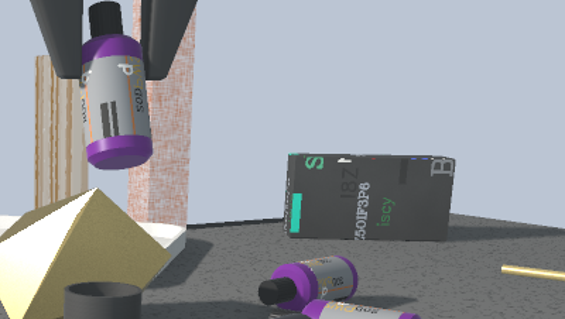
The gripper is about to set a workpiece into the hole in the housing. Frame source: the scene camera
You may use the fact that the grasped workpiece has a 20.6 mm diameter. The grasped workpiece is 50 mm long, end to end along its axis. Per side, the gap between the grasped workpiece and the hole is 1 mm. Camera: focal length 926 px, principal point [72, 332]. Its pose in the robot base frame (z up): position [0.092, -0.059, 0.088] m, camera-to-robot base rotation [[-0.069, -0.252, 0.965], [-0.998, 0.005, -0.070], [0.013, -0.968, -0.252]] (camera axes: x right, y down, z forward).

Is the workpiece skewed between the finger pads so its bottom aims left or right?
Right
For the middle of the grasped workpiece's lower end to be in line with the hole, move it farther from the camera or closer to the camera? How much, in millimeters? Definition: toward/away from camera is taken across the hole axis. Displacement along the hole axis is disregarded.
Can't tell exactly from this view: somewhere between 1 mm closer and 9 mm farther. A closer look or another angle would help.
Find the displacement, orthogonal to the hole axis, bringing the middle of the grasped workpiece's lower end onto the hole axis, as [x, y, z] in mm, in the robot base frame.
[2.6, 4.5, 0.0]
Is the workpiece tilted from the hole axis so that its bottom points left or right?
Right
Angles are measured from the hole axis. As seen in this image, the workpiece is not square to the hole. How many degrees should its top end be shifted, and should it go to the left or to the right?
7 degrees, to the right
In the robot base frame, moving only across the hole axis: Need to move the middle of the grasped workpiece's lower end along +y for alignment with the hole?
Yes
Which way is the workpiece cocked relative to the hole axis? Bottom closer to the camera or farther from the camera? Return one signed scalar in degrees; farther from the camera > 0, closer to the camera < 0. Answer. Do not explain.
-19
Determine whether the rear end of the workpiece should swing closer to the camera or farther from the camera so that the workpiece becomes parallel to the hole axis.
Closer
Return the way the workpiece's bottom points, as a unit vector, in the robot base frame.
[-0.33, -0.09, -0.94]
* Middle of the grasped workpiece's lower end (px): [121, 162]
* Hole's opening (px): [103, 289]
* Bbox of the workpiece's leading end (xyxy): [94, 155, 147, 170]
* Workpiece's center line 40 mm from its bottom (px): [107, 38]
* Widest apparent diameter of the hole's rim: 69 px
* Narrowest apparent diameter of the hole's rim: 14 px
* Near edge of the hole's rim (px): [102, 296]
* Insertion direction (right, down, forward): [-0.01, 0.97, 0.25]
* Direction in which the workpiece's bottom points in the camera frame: [0.10, 0.99, -0.08]
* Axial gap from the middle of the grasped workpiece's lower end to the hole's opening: 41 mm
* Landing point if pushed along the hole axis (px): [117, 290]
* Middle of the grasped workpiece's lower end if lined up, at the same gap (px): [105, 162]
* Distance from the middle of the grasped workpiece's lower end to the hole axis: 5 mm
